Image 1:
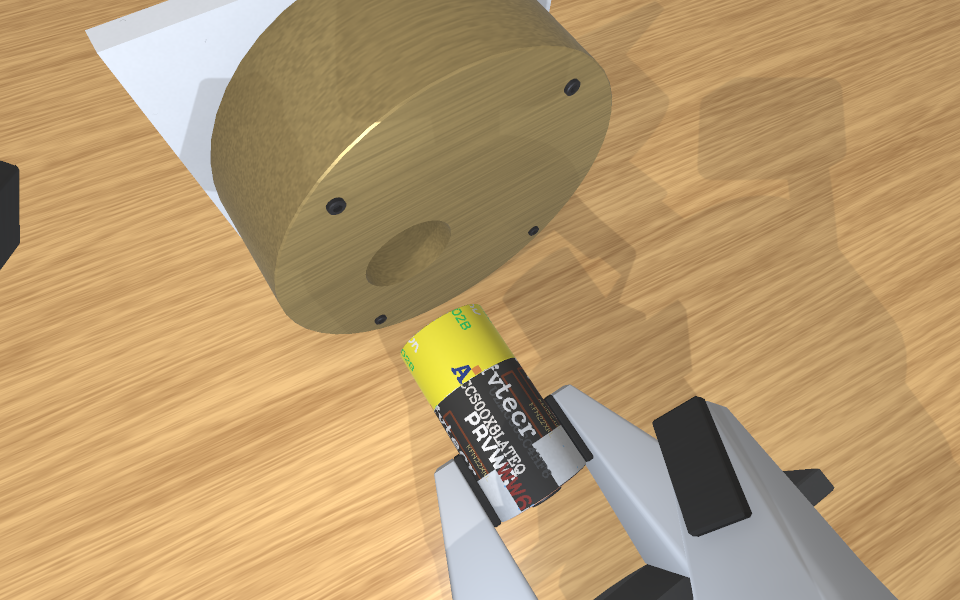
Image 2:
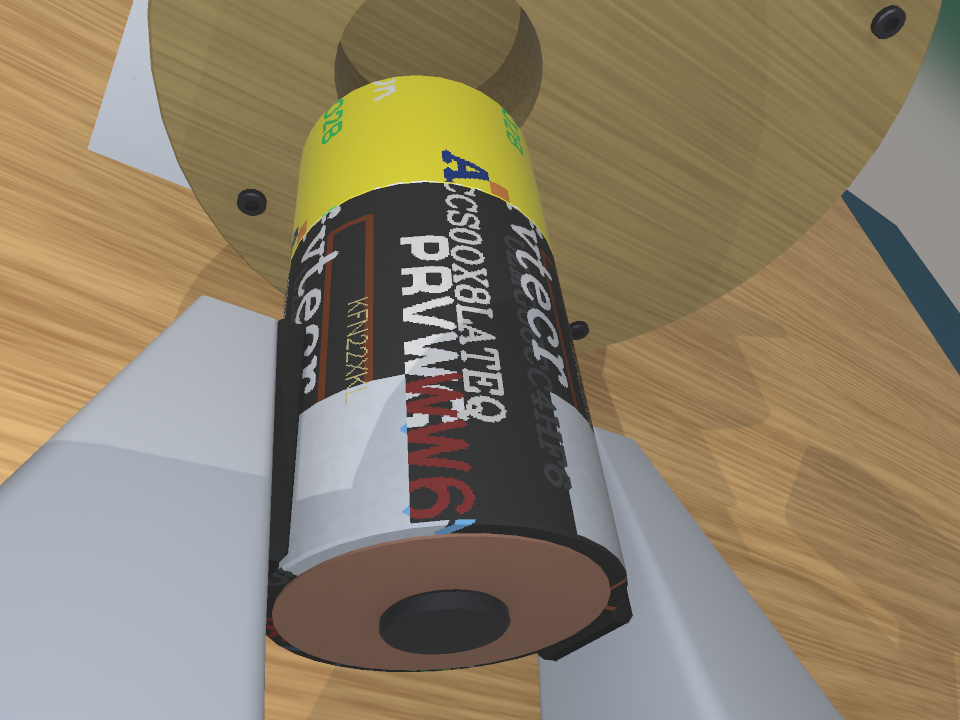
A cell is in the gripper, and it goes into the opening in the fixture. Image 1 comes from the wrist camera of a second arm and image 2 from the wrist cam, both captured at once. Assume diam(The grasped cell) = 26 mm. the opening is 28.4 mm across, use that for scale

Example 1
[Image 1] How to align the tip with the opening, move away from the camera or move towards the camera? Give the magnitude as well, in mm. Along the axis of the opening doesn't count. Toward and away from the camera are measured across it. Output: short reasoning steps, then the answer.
Image 1: tip at (441, 330), opening at (409, 254)
Image 2: tip at (417, 180), opening at (440, 79)
Let g be the gap along the axis, d the offset away from image 1's camera, and s the offset to the right in image 1
s ≈ -4.8 mm
In image 1 it looks 22.0 mm out along the axis: 0.9 g + 0.44 d + 0.01 s = 22.0
In image 2 it looks 10.1 mm out along the axis: 0.48 g + 0.76 d + 0.45 s = 10.1
Solving: g = 24.0 mm, d = 1.0 mm
Final answer: Towards, 1.0 mm

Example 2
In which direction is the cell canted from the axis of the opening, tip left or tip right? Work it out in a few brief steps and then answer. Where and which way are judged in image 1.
Tip at (441, 330)
50 mm back along its center line: (544, 492)
If it were straight, that would be at (548, 490)
The difference has a component of 5.3 px left
At about 4.03 px/mm, that's 5.3 / 4.03 = 1.3 mm
Its rear end leans asin(1.3 / 50) = 1° that way, so its tip points right
Final answer: Right

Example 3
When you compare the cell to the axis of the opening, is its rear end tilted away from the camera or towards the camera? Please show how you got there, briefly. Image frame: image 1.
If it were straight, the cell would be seen about 73° from end-on
It's seen about 74° from end-on
Its rear end leans 74 - 73 = 1° away from the camera, so its tip points towards the camera
Final answer: Away
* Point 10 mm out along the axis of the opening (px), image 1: (428, 281)
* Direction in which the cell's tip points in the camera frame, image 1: [-0.54, -0.80, 0.27]
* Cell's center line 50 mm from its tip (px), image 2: (444, 614)
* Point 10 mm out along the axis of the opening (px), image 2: (447, 119)
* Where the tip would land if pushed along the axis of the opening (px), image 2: (404, 74)
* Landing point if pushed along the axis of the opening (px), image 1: (396, 265)

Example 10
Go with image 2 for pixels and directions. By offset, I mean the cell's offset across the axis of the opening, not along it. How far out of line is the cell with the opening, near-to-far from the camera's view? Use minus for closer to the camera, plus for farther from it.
-1.5 mm

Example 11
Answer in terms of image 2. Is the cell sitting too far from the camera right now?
No
